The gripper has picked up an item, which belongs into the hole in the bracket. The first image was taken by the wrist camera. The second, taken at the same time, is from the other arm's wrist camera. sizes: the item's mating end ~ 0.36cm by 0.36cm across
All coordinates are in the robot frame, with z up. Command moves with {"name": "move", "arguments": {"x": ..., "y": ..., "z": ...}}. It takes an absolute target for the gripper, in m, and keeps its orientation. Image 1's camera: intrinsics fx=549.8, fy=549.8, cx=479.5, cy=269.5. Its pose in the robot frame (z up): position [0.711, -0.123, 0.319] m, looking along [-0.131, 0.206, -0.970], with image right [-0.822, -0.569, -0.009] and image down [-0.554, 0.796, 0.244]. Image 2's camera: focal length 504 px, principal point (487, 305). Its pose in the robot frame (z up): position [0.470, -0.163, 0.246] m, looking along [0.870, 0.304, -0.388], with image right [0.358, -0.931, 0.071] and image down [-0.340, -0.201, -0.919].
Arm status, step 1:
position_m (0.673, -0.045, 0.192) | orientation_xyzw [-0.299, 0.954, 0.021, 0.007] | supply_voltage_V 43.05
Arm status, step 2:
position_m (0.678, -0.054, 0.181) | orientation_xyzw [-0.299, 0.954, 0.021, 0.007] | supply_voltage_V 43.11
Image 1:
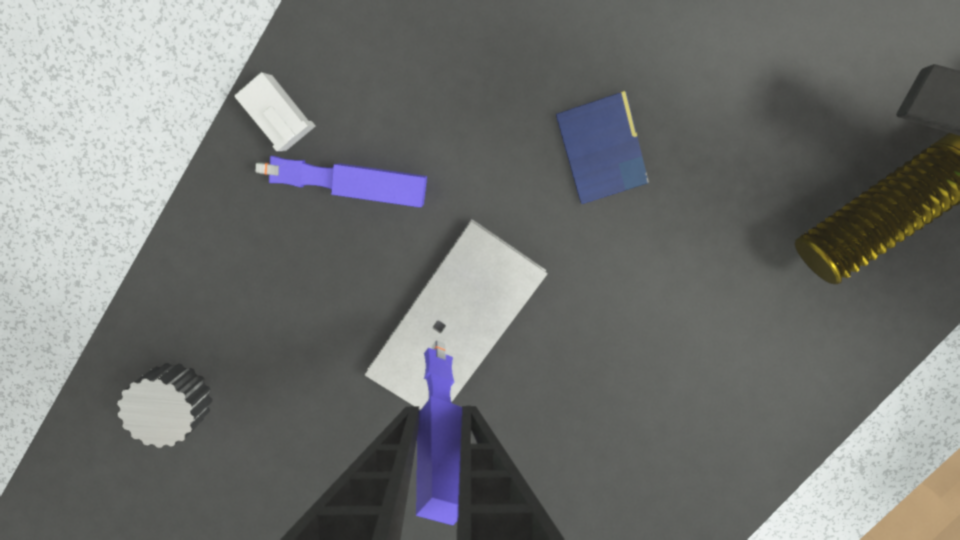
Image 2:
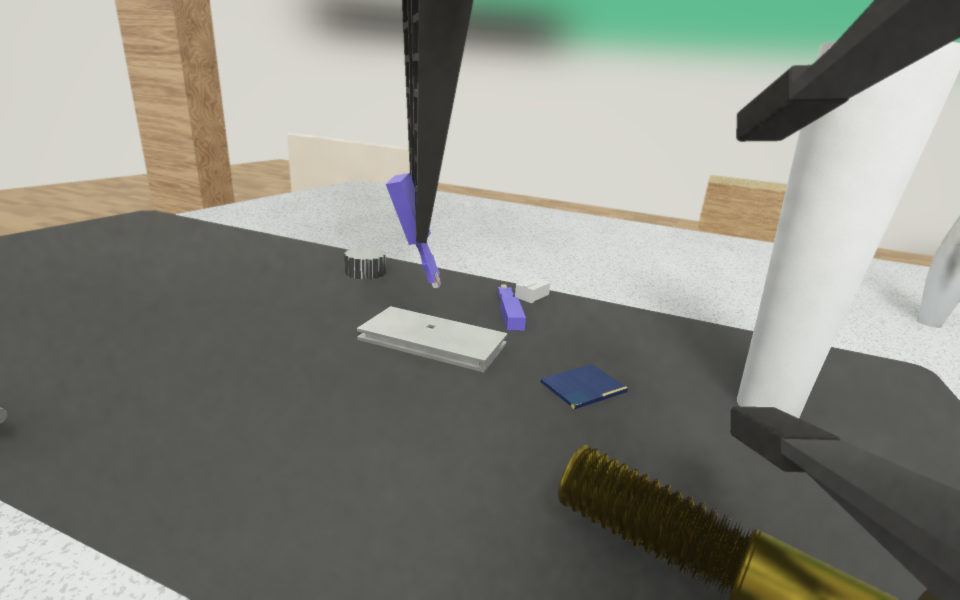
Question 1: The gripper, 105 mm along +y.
{"name": "move", "arguments": {"x": 0.678, "y": 0.051, "z": 0.181}}

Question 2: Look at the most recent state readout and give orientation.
[-0.299, 0.954, 0.021, 0.007]

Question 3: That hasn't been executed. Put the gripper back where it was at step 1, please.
{"name": "move", "arguments": {"x": 0.673, "y": -0.045, "z": 0.192}}
